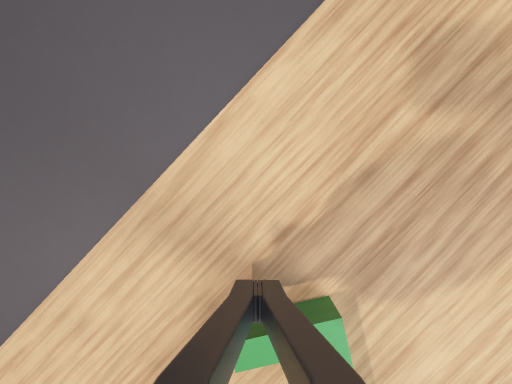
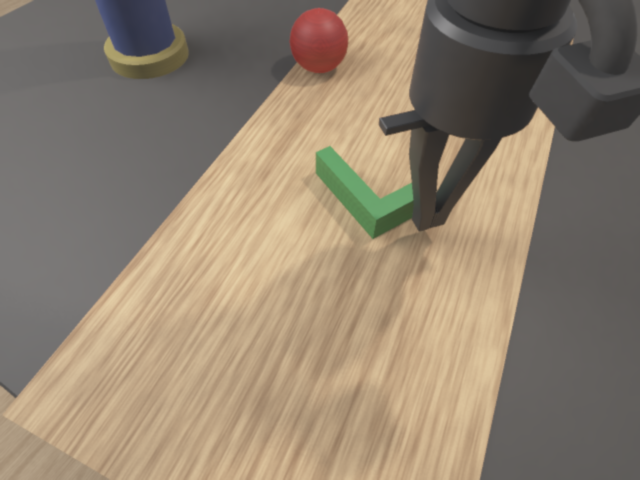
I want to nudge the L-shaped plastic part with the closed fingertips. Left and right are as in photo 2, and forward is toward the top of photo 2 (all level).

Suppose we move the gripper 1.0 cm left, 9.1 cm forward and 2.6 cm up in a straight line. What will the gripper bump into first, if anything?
The L-shaped plastic part
